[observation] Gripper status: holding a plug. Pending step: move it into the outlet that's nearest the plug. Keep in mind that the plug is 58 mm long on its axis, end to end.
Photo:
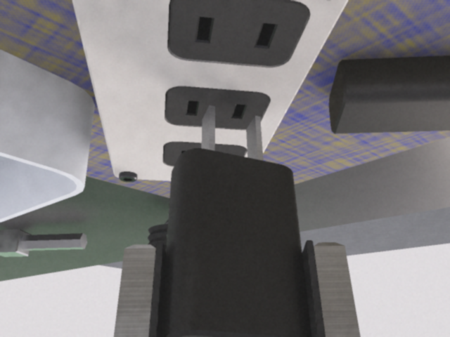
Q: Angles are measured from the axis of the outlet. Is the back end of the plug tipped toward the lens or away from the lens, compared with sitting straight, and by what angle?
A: Toward the lens, 12°
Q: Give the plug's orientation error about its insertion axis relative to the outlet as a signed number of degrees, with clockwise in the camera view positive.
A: 12°
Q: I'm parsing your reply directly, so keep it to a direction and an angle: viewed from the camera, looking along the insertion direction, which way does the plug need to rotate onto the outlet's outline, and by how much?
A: counterclockwise 12°
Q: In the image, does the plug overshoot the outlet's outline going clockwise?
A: Yes.
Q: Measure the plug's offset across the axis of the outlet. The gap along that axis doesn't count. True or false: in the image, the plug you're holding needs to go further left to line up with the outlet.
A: True
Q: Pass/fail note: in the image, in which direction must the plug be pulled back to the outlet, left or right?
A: Left
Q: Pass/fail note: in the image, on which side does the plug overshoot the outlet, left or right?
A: Right
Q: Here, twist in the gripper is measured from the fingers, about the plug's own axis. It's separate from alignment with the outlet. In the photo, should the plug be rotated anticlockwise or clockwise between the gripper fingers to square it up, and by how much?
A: It should be rotated 20° anticlockwise between the fingers.
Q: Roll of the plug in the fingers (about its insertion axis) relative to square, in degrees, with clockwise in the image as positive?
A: 20°
